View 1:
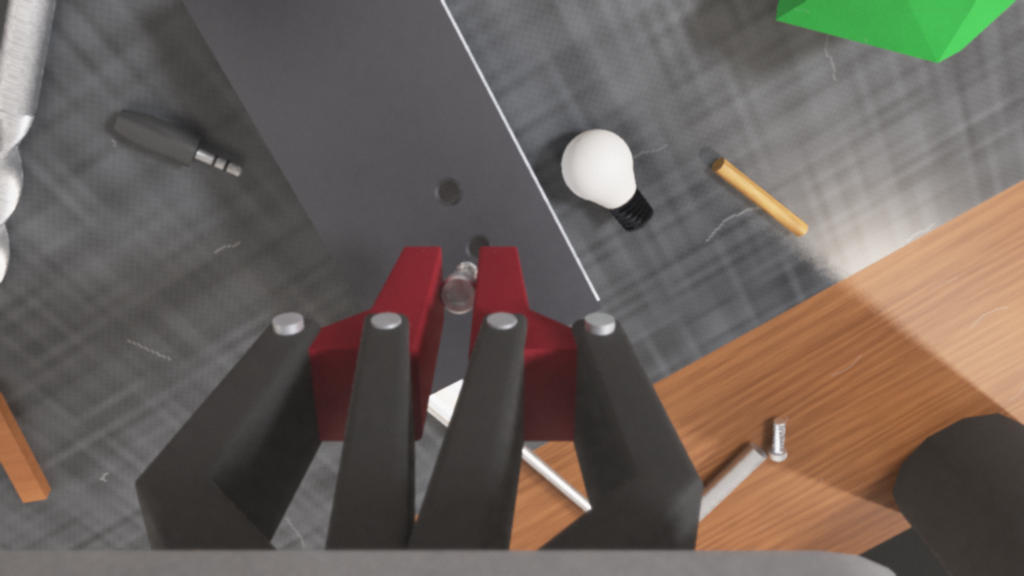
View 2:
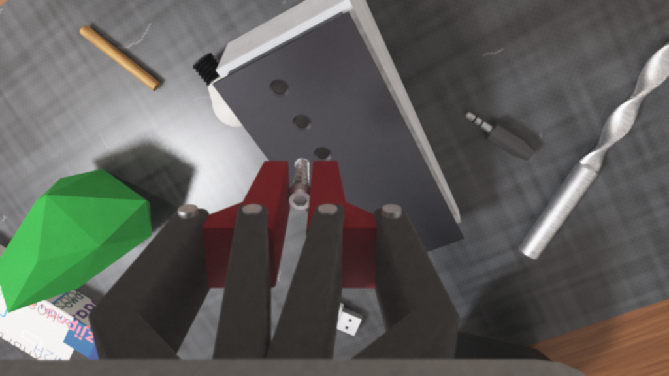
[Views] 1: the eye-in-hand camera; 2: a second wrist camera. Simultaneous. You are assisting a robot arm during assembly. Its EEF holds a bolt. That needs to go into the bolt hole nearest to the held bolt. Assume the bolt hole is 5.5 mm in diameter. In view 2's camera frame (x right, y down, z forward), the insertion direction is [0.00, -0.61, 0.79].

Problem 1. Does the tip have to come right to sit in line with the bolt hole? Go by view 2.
No
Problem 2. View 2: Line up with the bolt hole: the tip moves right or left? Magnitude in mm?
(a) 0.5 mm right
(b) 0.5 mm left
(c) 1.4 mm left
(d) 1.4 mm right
c
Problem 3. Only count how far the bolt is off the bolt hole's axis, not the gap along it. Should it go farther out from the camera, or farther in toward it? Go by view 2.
Farther out from the camera, 1.3 mm.
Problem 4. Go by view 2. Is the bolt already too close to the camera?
Yes
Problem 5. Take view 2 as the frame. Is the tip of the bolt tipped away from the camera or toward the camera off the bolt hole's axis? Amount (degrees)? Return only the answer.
Away, 3 degrees
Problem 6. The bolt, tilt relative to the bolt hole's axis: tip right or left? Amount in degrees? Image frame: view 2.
Left, 1 degree
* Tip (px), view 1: [466, 272]
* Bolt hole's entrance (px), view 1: [479, 248]
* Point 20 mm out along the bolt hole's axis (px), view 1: [475, 260]
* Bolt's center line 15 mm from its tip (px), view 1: [460, 288]
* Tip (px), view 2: [302, 164]
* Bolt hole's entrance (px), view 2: [302, 123]
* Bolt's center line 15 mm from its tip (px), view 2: [300, 190]
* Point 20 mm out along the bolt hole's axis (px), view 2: [299, 152]
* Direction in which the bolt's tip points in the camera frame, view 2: [-0.02, -0.58, 0.82]
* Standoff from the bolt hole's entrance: 28.9 mm
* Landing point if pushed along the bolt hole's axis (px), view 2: [306, 120]
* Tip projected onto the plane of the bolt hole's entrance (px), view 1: [473, 252]
